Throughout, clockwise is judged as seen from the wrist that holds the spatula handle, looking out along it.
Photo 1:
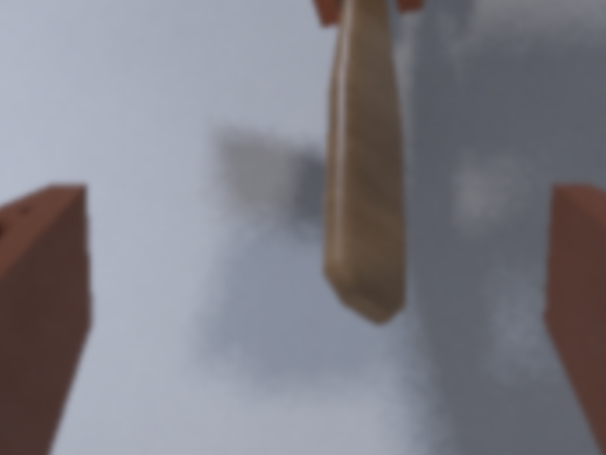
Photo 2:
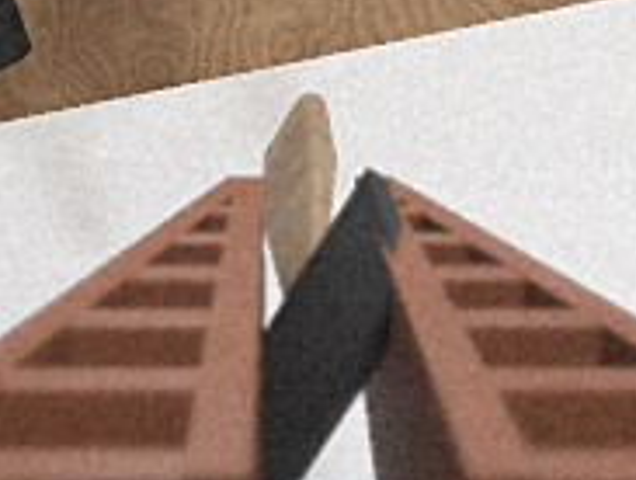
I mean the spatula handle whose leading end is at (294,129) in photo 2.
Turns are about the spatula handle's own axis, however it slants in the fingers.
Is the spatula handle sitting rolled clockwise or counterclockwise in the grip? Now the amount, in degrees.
Clockwise, 31°
